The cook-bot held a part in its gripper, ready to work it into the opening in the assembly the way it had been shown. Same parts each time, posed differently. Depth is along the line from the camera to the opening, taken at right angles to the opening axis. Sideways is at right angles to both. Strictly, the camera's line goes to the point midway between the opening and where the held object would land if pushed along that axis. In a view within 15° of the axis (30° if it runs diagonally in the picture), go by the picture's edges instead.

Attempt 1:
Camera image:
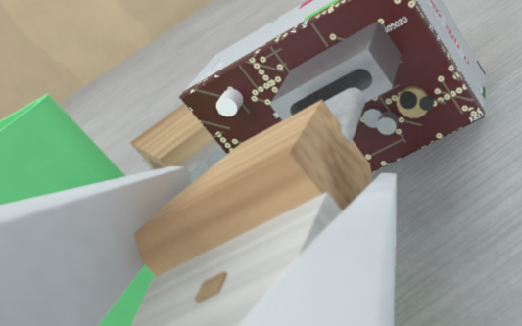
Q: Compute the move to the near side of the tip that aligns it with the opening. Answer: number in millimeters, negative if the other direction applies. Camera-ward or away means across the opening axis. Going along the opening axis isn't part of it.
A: 0.0
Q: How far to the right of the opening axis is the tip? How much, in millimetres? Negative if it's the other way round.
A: 0.2
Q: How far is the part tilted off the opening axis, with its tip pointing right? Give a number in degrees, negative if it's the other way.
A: 0
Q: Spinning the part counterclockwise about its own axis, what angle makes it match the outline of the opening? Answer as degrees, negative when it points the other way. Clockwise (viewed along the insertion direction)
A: 0

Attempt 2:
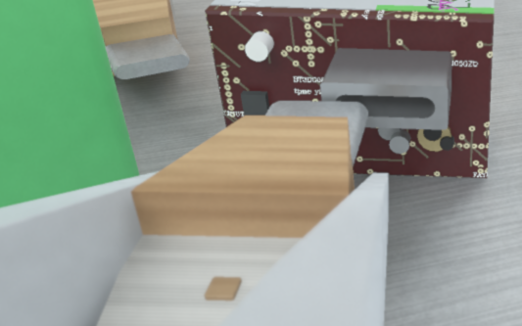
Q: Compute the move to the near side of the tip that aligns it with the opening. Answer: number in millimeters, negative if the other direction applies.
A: 5.0
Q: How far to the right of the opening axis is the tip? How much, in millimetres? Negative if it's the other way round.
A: -11.1
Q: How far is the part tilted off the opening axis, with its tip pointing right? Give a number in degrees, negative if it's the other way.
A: 0
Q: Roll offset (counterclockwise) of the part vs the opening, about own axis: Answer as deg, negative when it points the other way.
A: 1

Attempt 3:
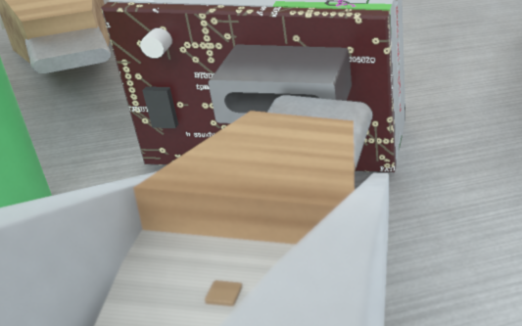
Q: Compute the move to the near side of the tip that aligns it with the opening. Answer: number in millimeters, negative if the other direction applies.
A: -4.9
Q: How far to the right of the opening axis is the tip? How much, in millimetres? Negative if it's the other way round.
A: 8.5
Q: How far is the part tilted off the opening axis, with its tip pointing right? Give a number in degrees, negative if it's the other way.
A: 1
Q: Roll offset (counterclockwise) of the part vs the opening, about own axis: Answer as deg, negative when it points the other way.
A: -3

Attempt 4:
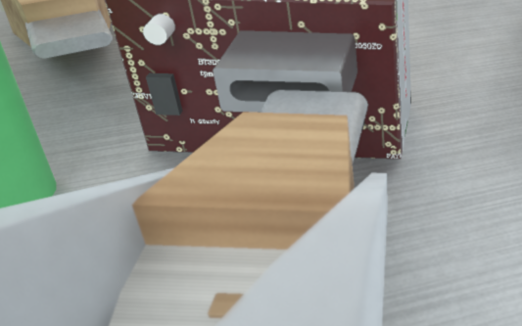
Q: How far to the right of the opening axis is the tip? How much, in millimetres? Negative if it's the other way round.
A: 7.0
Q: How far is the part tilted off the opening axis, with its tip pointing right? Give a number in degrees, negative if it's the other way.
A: -1
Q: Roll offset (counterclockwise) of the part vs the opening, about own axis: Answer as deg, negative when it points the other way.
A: 0

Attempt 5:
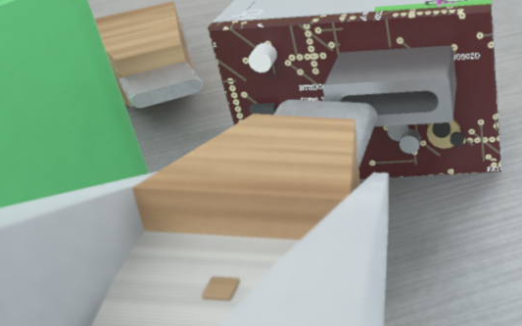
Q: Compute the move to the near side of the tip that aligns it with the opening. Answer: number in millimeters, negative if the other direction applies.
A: 5.1
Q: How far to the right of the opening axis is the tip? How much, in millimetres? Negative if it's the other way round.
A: -9.9
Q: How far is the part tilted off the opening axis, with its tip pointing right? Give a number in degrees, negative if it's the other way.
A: 2
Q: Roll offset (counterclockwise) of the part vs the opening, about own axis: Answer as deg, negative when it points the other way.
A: -6

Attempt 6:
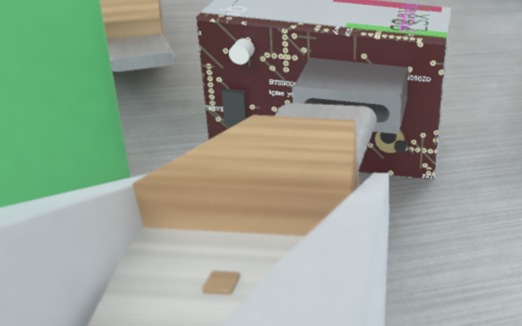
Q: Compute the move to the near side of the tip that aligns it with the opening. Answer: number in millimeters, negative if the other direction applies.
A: -8.8
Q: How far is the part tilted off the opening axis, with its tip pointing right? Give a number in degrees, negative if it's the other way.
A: 2
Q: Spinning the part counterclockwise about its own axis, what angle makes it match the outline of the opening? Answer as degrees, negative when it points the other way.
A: -4

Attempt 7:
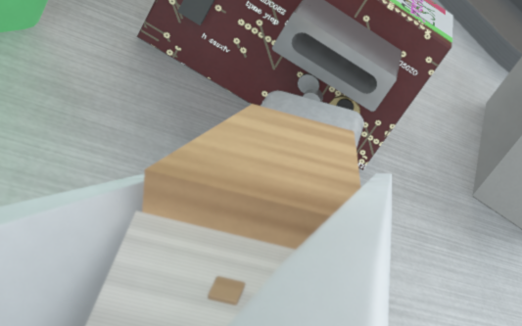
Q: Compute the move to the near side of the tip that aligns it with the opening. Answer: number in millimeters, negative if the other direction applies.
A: 5.4
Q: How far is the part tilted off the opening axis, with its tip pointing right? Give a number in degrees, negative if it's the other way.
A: 0
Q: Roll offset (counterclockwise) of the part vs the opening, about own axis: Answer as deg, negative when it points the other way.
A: 19

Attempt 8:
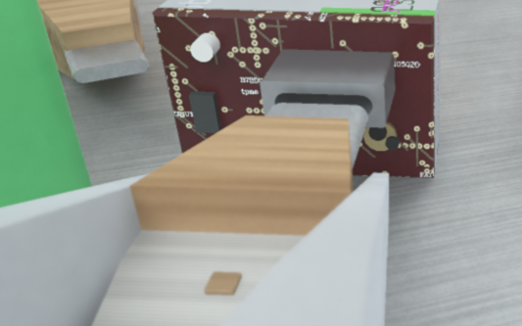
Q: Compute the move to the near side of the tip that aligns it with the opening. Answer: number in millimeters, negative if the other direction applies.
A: 0.0
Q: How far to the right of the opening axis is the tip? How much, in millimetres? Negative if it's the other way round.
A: 0.0
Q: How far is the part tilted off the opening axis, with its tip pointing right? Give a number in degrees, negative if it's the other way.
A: 0
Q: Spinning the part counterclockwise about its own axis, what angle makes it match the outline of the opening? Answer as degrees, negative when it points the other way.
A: 0
